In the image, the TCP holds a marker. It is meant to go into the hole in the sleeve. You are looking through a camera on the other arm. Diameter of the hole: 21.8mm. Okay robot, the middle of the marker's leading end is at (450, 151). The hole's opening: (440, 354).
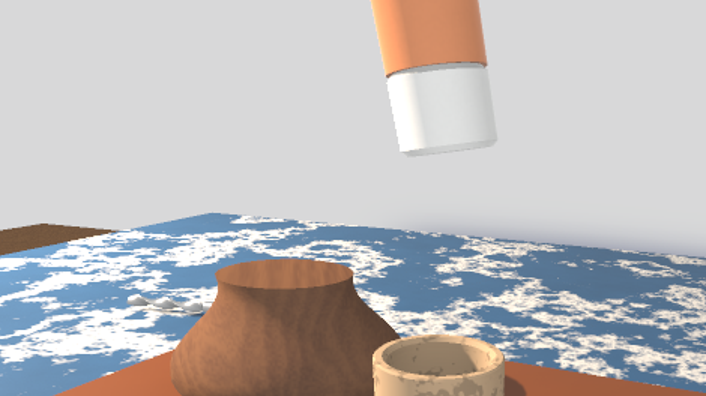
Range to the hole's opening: 13.1 cm
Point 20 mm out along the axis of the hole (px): (439, 259)
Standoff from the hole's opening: 39.6 mm
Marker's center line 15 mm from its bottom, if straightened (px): (451, 61)
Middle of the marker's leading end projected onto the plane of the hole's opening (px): (450, 348)
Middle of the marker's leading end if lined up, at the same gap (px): (439, 151)

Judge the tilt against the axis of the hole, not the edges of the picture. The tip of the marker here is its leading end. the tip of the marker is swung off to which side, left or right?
right

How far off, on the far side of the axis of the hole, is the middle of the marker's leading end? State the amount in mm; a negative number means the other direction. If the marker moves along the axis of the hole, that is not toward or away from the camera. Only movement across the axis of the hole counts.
4.2

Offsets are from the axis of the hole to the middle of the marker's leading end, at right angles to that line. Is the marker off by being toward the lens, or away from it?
Away from the lens, 4.2 mm.

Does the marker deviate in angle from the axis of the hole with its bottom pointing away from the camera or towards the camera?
Towards

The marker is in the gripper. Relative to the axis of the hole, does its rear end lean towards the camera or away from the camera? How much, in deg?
4 deg away
